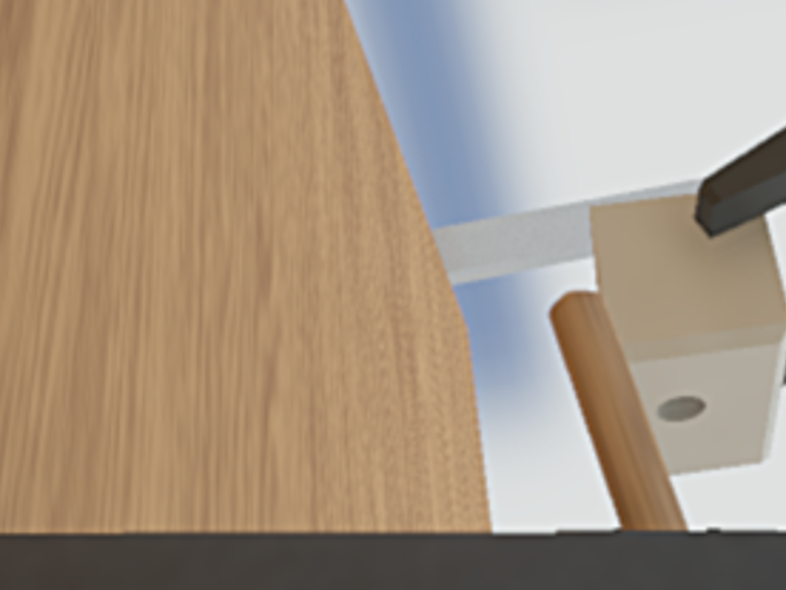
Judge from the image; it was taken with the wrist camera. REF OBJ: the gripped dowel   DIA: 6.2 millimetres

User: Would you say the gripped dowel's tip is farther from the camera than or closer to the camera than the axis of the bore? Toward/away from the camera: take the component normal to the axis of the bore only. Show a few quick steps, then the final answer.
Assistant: Tip at (573, 300), bore at (680, 409)
Gap along the axis ≈ 2.5 mm
Pushed straight in, it lands at (570, 281)
Its miss has a component of 143.0 px closer to the camera
Scale that way ≈ 4.52 px/mm
Offset = 143.0 / 4.52 = 31.6 mm
Answer: Closer

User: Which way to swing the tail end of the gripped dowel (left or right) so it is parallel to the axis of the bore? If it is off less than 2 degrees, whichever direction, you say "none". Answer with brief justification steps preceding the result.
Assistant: Tip at (573, 300)
20 mm back along its center line: (631, 462)
If it were straight, that would be at (598, 469)
The difference has a component of 33.0 px right
At about 10.27 px/mm, that's 33.0 / 10.27 = 3.2 mm
Its tail end leans asin(3.2 / 20) = 9° that way, so its tip points left
Answer: Left
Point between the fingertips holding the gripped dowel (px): (666, 546)
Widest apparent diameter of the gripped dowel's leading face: 38 px
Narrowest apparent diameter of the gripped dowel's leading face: 22 px
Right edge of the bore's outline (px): (705, 405)
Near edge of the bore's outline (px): (679, 396)
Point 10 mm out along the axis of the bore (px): (693, 477)
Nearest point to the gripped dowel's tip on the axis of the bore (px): (684, 425)
